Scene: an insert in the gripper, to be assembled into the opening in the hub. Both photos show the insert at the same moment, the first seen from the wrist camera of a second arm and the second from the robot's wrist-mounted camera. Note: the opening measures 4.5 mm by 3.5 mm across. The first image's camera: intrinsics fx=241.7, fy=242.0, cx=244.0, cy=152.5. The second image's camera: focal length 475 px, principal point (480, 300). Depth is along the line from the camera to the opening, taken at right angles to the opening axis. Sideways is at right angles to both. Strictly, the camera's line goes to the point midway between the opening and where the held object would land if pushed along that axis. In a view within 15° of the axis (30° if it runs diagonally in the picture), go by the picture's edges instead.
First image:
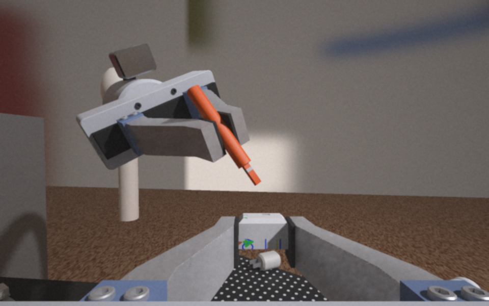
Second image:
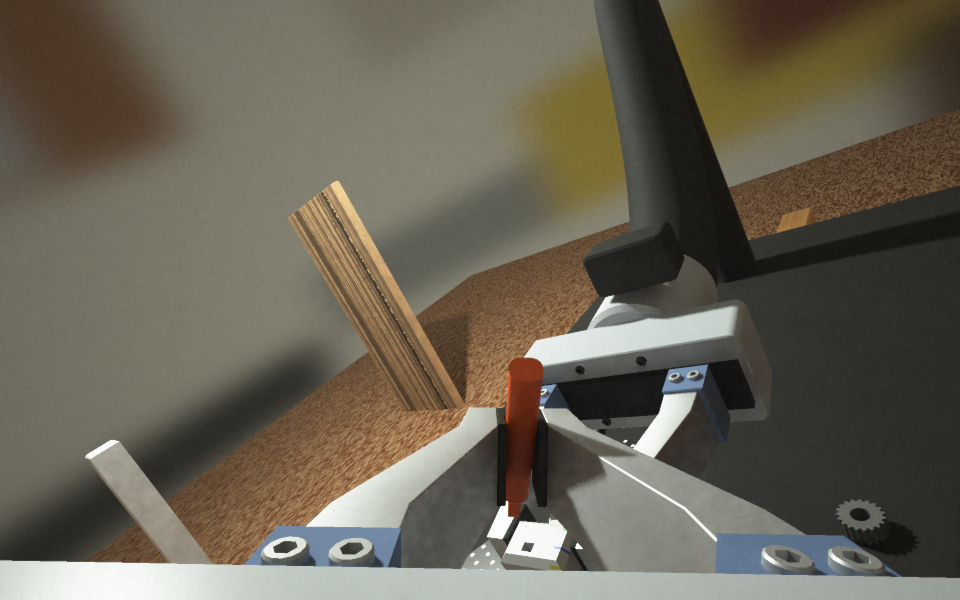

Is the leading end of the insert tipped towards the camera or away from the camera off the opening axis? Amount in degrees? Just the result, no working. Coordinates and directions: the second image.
away, 31°
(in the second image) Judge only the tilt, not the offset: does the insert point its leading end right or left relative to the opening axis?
left
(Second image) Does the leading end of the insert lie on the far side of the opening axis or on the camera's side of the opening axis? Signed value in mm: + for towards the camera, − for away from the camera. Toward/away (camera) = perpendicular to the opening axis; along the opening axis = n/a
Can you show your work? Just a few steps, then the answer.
The second image: leading end at (513, 512), opening at (527, 546)
The first image: leading end at (258, 183), opening at (265, 214)
Let g be the gap along the axis, d the offset away from the second image's camera, and s the offset to the right in the second image
s ≈ 2.4 mm
In the second image it looks 10.9 mm out along the axis: 0.74 g + 0.67 d - 0.01 s = 10.9
In the first image it looks 17.7 mm out along the axis: 0.98 g - 0.11 d - 0.18 s = 17.7
Solving: g = 18.1 mm, d = -3.7 mm
Answer: 3.7
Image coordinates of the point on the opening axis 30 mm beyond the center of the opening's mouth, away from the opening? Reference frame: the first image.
(265, 163)
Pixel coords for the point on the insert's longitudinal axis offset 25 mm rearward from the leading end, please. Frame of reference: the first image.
(234, 149)
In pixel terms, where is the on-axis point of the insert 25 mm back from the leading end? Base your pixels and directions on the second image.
(517, 471)
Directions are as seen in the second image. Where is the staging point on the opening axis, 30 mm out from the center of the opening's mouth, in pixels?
(486, 486)
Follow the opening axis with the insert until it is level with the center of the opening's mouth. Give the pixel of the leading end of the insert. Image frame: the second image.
(537, 549)
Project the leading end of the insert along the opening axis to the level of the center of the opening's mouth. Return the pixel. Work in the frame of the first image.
(258, 214)
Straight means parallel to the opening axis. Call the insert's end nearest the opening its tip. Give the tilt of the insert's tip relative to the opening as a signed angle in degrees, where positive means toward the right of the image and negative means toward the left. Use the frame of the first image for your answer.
+35°
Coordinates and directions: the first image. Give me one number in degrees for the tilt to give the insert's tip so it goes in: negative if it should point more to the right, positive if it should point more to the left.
+35°
